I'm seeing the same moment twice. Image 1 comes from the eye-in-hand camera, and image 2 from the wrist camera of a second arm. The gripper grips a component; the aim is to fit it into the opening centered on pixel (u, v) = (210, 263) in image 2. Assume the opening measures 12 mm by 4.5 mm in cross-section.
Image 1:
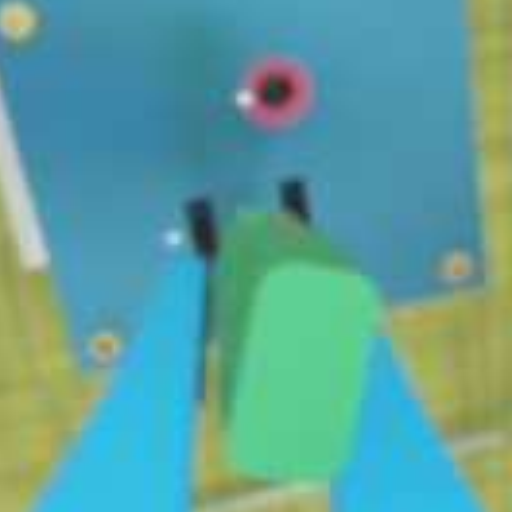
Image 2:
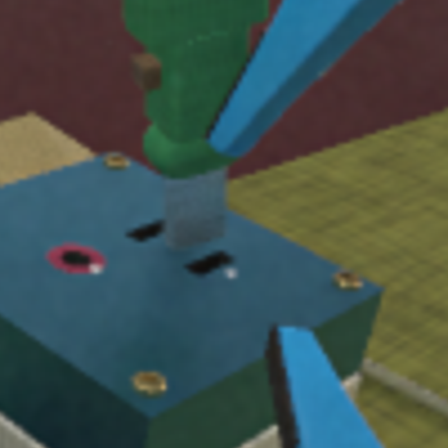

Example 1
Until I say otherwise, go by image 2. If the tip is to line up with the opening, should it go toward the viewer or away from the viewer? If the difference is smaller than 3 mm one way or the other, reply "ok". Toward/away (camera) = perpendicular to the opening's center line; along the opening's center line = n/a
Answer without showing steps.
toward
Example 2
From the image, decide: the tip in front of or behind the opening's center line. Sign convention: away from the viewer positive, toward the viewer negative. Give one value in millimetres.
5.1
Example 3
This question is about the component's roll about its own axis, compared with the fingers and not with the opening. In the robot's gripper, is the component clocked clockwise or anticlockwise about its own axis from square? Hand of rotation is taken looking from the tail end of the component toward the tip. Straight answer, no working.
clockwise
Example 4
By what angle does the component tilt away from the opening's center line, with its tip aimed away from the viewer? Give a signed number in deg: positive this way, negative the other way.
12
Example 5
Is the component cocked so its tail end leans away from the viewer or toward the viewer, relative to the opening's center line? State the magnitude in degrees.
toward, 12°
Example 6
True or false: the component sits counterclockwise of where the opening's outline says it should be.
False.
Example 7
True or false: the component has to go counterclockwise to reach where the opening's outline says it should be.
True.
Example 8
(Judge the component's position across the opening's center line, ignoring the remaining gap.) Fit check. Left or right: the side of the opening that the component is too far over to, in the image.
Left
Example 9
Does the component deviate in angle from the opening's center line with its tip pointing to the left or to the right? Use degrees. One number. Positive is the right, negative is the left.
8
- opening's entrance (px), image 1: x=203, y=231
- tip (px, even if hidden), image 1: x=243, y=239
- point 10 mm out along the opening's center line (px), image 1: x=209, y=258
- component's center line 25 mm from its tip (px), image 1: x=259, y=276
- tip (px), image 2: x=194, y=238
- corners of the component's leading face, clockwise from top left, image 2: x=164, y=240, x=215, y=225, x=224, y=236, x=173, y=251
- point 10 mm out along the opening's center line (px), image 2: x=219, y=217
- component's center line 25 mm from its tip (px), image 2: x=195, y=130
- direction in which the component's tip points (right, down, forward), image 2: [0.06, 0.77, 0.64]
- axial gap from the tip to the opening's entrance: 2.1 mm
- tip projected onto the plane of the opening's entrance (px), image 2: x=192, y=247
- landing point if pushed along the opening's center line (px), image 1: x=241, y=233
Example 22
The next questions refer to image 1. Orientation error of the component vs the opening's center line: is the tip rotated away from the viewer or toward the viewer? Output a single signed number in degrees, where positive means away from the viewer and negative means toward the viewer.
14
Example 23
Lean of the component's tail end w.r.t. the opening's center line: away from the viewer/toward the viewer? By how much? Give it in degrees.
toward, 14°
